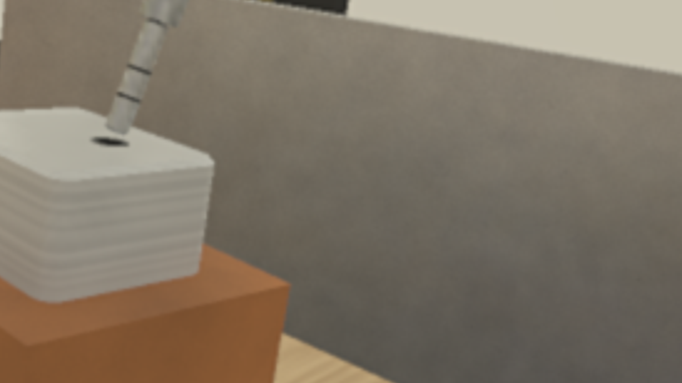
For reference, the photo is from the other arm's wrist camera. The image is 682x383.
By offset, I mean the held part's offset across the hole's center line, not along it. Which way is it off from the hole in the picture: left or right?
Right
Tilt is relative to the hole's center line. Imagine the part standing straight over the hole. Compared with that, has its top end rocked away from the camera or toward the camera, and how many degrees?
Away from the camera, 8 degrees.
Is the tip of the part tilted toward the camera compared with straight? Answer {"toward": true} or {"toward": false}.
{"toward": true}
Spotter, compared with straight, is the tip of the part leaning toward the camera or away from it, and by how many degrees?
Toward the camera, 8°
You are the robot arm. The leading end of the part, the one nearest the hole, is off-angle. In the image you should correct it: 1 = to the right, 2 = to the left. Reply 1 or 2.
1
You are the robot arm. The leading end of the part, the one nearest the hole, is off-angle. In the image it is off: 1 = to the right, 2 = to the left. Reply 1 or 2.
2
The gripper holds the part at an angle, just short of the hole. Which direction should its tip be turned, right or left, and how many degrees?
Right, 14 degrees
